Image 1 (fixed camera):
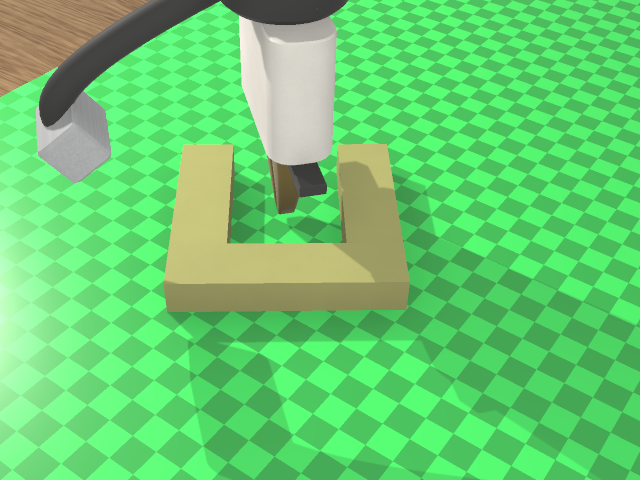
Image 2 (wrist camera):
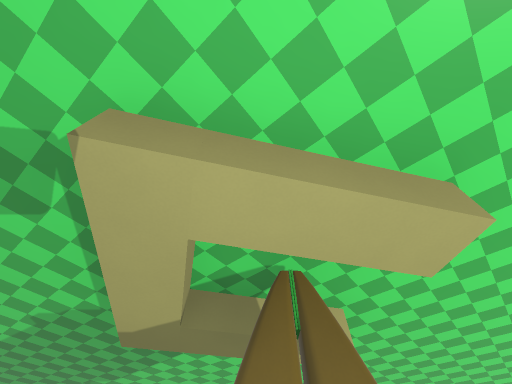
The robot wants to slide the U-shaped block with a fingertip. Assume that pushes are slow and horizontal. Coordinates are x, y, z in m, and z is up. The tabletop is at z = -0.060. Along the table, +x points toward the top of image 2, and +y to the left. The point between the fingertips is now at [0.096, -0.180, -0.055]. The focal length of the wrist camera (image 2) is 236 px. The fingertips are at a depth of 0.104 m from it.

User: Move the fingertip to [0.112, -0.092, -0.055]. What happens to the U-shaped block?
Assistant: It slides along with almost no turn.
